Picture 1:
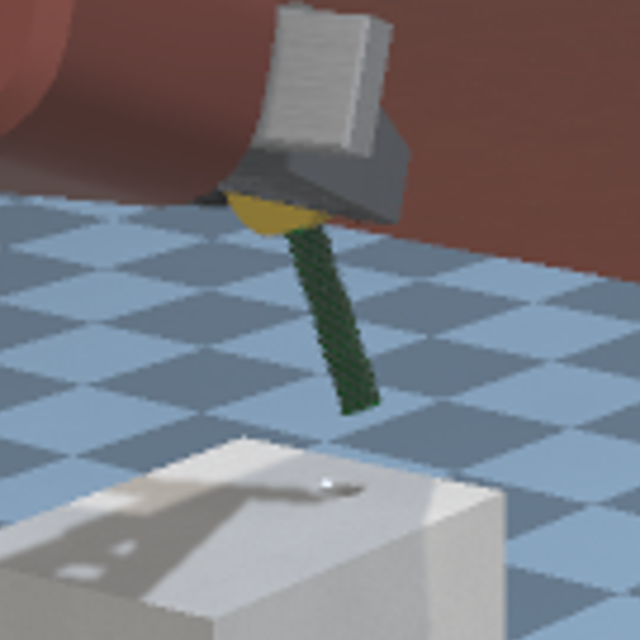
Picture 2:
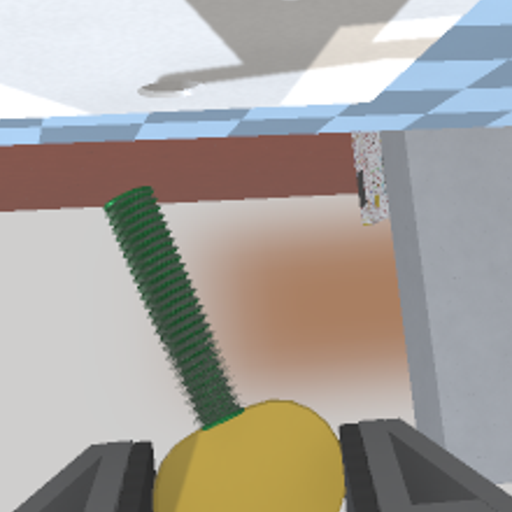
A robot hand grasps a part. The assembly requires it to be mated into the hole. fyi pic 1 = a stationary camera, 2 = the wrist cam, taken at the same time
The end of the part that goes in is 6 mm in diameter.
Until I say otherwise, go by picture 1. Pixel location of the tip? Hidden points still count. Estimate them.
x=362, y=408
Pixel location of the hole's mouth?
x=337, y=488
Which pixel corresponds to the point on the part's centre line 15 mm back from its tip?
x=327, y=300
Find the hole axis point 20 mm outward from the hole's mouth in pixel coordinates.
x=335, y=341
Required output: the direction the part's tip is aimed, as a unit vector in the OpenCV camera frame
[0.31, 0.95, 0.00]
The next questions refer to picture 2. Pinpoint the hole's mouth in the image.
x=171, y=89
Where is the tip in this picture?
x=127, y=197
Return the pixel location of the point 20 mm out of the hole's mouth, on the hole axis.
x=183, y=268
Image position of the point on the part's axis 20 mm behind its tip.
x=201, y=372
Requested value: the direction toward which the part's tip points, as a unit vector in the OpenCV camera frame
[-0.41, -0.87, 0.29]
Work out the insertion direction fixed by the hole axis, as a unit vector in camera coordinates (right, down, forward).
[-0.08, -0.95, 0.29]
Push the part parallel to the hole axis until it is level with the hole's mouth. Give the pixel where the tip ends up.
x=121, y=88
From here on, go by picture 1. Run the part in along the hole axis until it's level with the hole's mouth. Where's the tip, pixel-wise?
x=363, y=499
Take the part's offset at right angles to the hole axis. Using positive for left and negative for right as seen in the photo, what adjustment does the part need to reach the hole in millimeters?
+3.5 mm
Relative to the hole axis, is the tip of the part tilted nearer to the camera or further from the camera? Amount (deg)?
nearer, 9 degrees
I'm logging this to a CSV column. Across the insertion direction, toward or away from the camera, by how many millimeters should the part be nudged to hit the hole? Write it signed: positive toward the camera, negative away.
-4.9
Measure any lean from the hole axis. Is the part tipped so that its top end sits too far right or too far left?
left
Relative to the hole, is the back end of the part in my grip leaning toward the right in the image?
No
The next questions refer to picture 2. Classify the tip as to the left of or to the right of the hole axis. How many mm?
left, 5.6 mm
